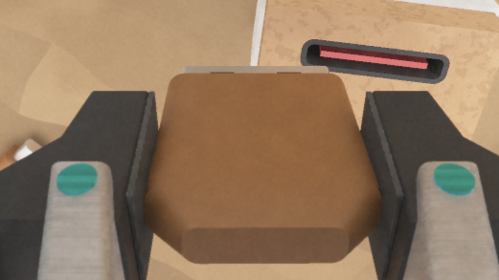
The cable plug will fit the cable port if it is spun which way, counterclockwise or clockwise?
clockwise
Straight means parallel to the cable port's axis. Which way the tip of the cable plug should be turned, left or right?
It should be turned to the right.
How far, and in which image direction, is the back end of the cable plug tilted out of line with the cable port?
4° to the right
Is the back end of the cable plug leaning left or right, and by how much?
Right, 4°
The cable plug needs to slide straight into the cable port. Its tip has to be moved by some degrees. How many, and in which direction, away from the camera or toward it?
2 degrees, toward the camera.
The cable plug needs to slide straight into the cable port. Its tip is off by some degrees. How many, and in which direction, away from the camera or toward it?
2 degrees, away from the camera.
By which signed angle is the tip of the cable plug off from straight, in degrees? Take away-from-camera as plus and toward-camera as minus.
+2°
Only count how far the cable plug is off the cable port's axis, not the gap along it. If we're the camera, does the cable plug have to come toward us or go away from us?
away from us
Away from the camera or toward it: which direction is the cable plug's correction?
Away from the camera.
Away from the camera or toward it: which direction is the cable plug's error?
Toward the camera.
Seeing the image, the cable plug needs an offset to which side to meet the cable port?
The right
